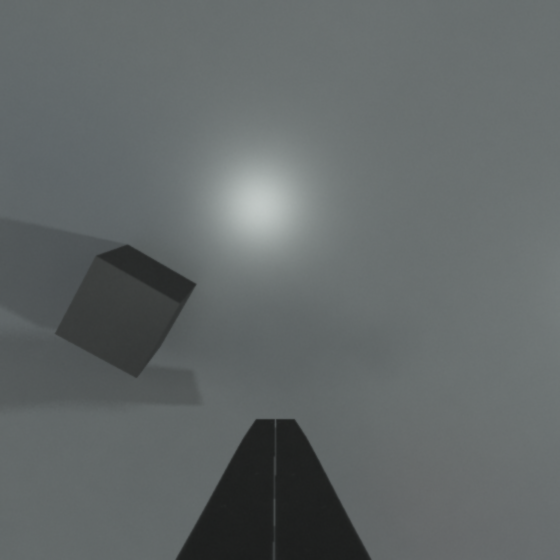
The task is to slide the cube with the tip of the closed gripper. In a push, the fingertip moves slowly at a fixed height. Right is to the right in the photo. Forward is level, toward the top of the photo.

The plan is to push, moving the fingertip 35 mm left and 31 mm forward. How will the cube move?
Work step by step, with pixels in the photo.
The push goes from (275, 434) to (149, 334).
In the photo, it goes mostly left.
The center of mass is at (132, 306). Projected to the push's height, it's at (122, 314).
The push's line passes through the center of mass.
Pushing left, through the center of mass, slides it with almost no turn.
Answer: It slides along with almost no turn.
